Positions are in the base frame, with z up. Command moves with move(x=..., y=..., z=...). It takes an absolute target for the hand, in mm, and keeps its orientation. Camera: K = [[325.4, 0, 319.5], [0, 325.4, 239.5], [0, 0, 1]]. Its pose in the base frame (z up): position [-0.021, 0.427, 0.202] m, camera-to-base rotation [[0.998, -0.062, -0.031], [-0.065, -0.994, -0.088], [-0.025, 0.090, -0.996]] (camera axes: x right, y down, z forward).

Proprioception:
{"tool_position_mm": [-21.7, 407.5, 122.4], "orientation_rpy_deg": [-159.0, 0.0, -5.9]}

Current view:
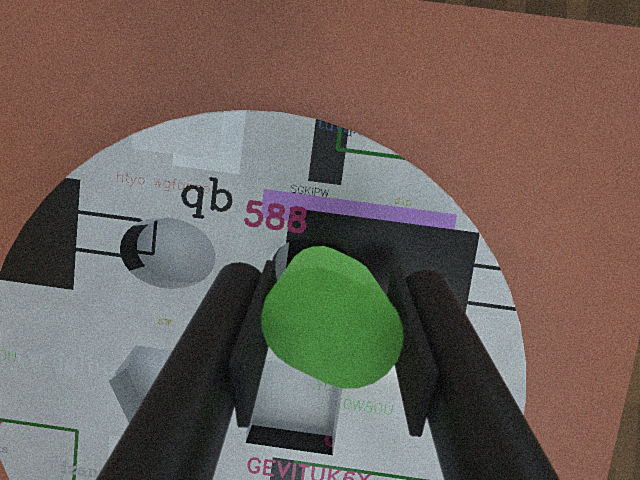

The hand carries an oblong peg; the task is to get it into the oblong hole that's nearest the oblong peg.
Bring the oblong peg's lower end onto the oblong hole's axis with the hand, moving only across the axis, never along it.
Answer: move(x=-27.7, y=409.5, z=122.4)
